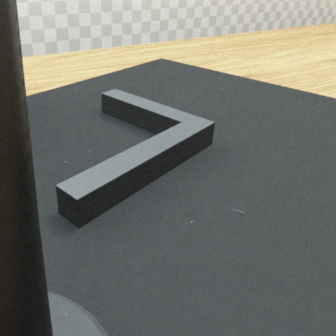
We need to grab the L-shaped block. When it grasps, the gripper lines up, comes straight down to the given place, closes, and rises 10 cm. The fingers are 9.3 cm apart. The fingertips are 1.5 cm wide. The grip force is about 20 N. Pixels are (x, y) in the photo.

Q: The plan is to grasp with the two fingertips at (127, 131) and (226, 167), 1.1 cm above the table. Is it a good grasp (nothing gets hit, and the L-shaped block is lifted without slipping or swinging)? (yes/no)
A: yes
